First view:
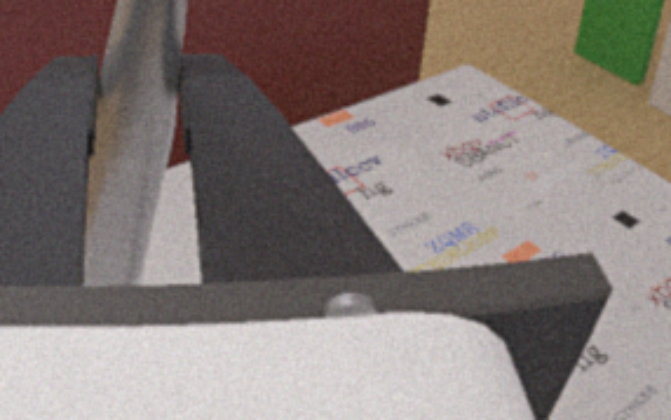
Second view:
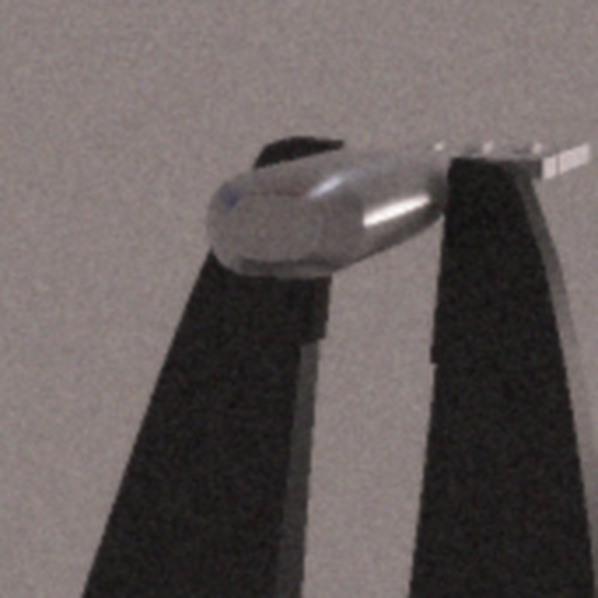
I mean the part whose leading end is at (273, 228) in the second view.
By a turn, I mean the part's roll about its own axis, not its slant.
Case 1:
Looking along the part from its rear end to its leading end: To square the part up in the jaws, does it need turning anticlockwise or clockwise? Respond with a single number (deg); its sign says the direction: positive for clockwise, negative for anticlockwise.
-6
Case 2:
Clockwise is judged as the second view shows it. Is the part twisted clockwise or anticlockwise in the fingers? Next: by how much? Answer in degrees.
6° anticlockwise
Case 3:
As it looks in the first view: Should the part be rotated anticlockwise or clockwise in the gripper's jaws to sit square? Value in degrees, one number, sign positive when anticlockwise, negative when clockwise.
6
